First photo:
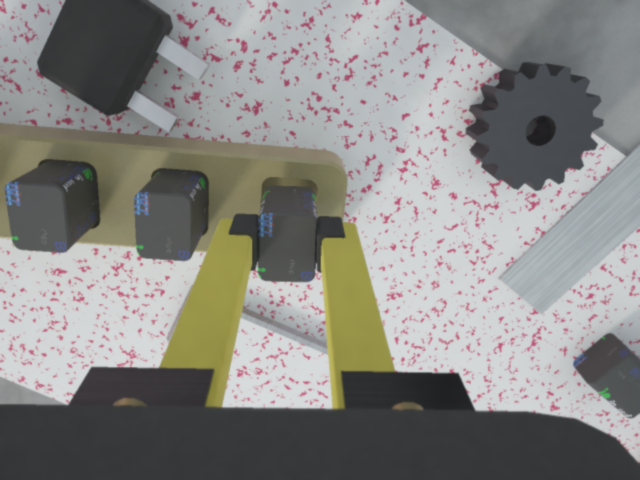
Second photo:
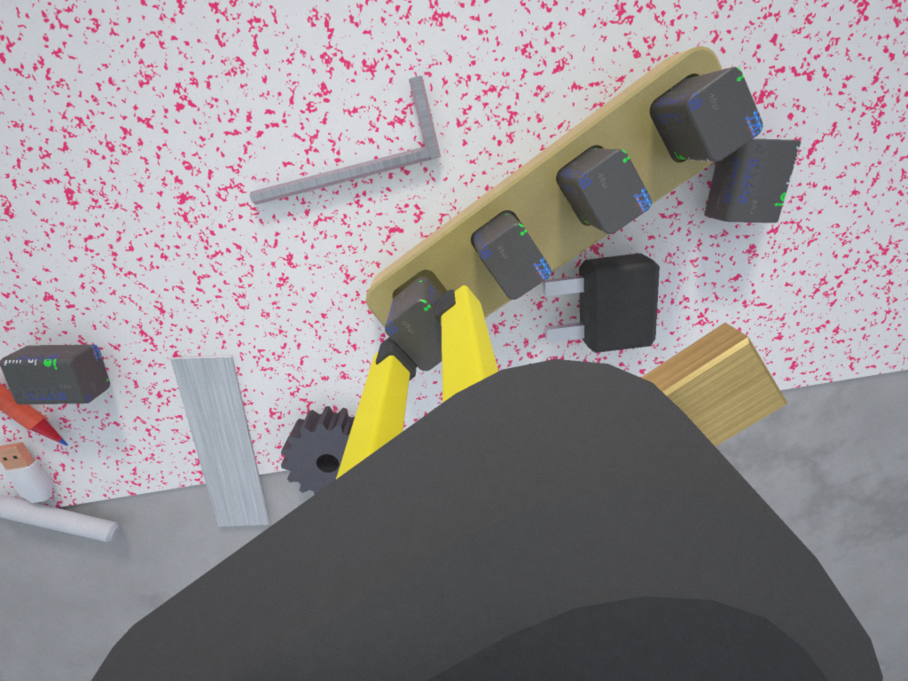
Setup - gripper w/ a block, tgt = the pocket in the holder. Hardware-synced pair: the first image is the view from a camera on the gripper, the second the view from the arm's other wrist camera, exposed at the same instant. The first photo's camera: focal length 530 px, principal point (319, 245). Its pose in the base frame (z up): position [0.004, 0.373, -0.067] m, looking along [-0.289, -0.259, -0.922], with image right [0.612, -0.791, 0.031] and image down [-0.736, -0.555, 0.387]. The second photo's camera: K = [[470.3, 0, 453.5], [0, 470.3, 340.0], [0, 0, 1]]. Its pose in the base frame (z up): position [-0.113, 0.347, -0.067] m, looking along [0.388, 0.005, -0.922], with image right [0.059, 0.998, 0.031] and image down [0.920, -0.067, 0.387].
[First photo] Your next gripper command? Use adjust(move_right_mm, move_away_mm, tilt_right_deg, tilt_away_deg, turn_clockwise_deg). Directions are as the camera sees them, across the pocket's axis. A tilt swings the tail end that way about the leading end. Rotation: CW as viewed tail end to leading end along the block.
adjust(-0.5, -0.2, 0, 0, 3)

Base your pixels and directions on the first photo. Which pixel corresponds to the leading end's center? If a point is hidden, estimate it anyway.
(289, 216)

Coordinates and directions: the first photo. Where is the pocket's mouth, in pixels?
(288, 211)

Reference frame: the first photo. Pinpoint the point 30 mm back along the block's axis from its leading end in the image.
(287, 248)

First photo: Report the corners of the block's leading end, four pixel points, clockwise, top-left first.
(265, 186), (314, 187), (311, 244), (265, 243)

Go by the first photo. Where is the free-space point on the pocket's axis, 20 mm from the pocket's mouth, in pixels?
(286, 230)

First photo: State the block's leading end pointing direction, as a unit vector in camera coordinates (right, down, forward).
[-0.03, -0.39, 0.92]

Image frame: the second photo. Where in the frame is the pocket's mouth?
(426, 304)

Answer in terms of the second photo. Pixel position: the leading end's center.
(425, 308)

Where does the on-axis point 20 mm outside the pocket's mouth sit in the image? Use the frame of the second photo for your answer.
(425, 320)

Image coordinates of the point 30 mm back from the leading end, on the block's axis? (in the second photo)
(423, 336)

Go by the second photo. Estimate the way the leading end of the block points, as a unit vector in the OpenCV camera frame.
[-0.03, -0.39, 0.92]

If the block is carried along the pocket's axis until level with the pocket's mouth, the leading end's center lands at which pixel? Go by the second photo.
(425, 304)

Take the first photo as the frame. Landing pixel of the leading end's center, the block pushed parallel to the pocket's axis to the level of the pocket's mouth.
(289, 211)
